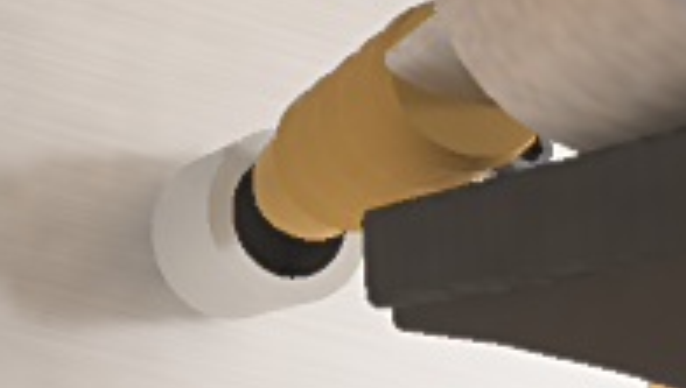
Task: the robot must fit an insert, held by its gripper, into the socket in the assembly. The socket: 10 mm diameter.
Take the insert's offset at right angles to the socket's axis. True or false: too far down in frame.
False
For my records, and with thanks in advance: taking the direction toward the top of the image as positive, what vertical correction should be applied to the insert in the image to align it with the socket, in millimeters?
-1.6 mm
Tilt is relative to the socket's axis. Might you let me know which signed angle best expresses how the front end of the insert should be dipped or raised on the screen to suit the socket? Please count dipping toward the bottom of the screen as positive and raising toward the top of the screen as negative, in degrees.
-8°
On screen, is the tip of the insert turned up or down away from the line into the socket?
down
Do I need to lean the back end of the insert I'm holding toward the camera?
No.
